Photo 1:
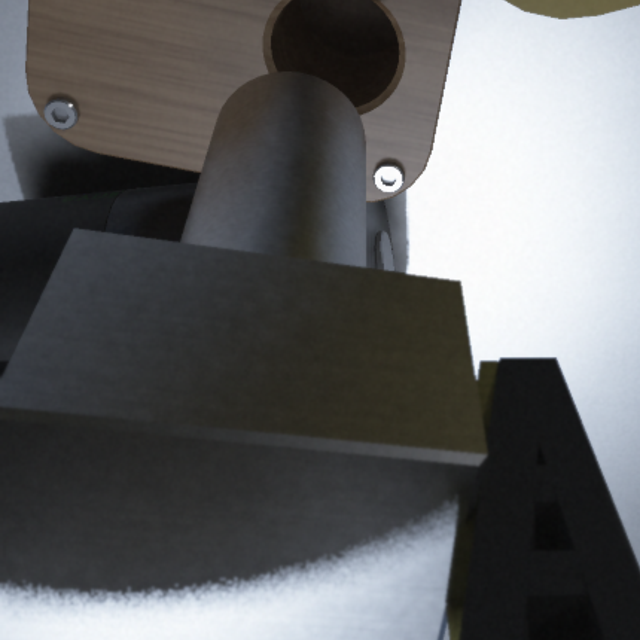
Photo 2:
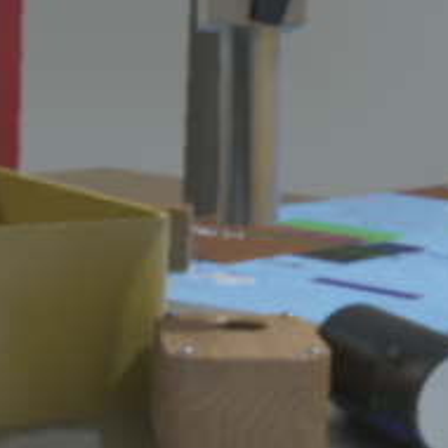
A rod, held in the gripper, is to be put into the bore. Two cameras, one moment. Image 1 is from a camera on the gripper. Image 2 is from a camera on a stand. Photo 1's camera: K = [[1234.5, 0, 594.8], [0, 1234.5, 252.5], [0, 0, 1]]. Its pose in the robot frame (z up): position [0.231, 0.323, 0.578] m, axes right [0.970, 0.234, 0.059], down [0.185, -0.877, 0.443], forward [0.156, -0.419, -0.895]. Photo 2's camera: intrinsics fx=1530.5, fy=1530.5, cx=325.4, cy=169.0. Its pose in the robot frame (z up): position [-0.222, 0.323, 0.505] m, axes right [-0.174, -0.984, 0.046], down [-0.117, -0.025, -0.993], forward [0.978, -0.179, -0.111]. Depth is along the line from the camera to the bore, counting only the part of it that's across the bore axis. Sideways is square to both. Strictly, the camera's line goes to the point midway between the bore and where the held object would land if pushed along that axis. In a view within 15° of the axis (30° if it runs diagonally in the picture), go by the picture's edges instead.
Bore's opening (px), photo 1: (334, 51)
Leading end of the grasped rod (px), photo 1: (290, 142)
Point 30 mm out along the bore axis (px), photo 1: (301, 126)
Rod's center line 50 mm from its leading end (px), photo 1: (259, 361)
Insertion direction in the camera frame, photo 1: [-0.06, -0.44, 0.89]
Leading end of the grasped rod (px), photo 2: (248, 224)
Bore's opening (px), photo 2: (236, 324)
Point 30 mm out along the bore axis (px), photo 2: (240, 223)
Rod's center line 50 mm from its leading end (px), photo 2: (250, 53)
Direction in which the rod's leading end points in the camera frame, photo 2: [-0.01, 1.00, 0.01]
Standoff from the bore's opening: 29.8 mm
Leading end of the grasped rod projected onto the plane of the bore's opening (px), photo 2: (244, 325)
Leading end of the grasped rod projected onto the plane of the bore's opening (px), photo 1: (325, 65)
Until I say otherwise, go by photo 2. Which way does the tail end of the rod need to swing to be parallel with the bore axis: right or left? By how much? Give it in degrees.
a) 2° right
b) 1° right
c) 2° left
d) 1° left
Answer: a
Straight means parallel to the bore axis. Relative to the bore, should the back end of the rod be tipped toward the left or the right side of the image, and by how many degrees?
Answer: Toward the right side, 2 degrees
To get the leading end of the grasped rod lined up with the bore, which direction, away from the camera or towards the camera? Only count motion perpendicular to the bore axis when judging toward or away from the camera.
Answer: Away
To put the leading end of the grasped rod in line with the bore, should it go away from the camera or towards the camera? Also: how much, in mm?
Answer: Away, 0.7 mm
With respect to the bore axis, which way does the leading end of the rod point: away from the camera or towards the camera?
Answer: Towards
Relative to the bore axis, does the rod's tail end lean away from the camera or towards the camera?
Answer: Away
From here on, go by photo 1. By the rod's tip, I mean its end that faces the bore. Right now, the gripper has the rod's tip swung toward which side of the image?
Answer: Left
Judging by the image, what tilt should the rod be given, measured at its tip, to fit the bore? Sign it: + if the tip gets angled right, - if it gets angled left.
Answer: 6°
